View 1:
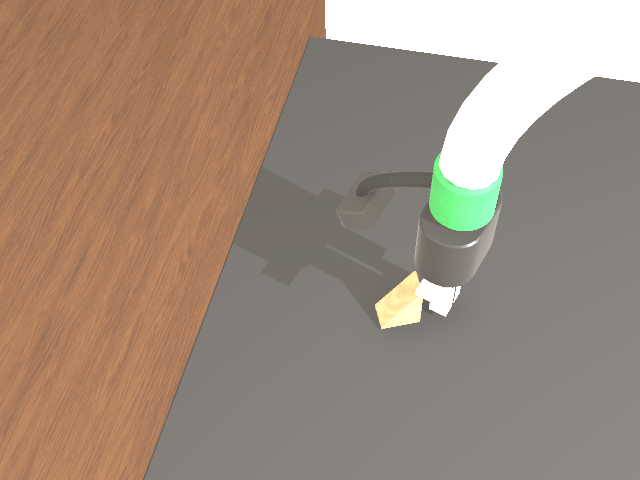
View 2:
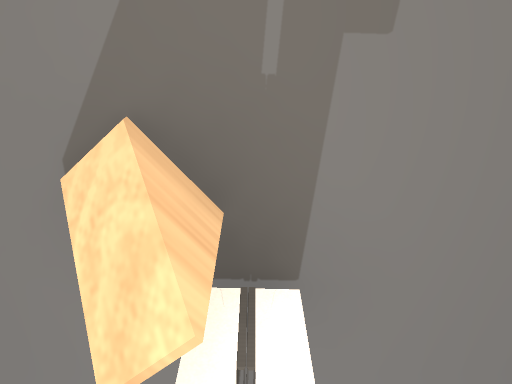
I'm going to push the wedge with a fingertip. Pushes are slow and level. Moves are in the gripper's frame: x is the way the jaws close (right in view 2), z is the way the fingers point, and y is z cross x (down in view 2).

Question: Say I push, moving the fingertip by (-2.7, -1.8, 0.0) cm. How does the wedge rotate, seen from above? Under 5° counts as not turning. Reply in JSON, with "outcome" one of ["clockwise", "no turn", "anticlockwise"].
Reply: {"outcome": "clockwise"}
